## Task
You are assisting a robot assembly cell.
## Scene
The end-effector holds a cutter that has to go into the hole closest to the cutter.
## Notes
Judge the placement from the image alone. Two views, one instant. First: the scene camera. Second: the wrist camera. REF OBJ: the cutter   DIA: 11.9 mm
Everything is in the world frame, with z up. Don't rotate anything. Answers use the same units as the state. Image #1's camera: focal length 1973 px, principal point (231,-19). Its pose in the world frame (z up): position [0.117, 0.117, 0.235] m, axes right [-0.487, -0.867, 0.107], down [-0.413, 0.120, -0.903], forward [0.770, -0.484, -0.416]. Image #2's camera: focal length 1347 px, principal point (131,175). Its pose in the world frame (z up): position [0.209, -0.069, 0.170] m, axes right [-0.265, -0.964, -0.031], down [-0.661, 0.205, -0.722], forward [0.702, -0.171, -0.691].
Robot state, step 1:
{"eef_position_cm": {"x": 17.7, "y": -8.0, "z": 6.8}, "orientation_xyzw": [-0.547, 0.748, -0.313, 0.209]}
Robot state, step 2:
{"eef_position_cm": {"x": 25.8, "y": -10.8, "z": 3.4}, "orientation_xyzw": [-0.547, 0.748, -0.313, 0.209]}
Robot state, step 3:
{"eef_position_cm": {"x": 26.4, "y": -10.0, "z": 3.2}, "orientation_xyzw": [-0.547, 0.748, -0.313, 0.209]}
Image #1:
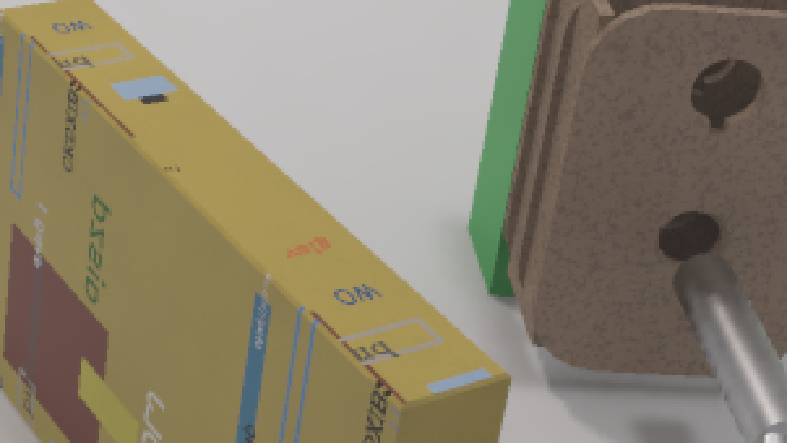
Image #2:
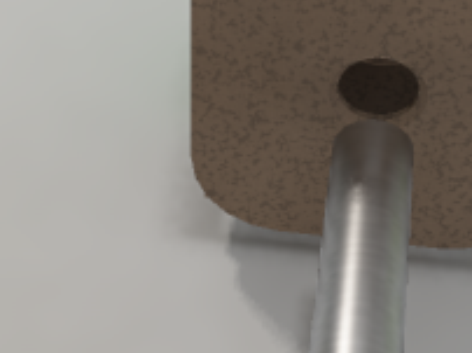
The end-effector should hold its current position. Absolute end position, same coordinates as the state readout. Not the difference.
{"x": 26.4, "y": -10.0, "z": 3.2}
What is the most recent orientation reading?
[-0.547, 0.748, -0.313, 0.209]
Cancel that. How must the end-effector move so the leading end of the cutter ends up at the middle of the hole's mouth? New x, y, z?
{"x": 27.2, "y": -10.4, "z": 3.4}
